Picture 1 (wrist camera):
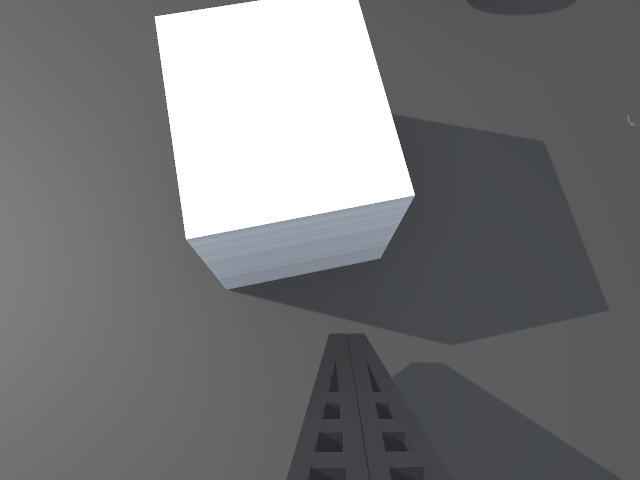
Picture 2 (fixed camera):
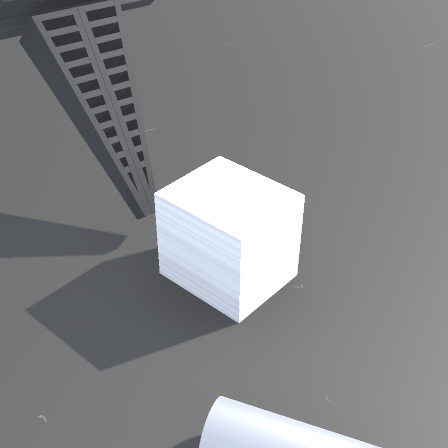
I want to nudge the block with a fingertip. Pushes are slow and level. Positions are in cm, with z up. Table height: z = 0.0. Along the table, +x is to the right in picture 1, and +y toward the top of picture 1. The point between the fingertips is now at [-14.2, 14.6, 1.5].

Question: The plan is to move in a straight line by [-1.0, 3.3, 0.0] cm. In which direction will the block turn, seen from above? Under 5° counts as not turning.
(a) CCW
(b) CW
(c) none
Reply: c

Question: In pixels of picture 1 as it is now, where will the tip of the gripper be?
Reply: [309, 232]
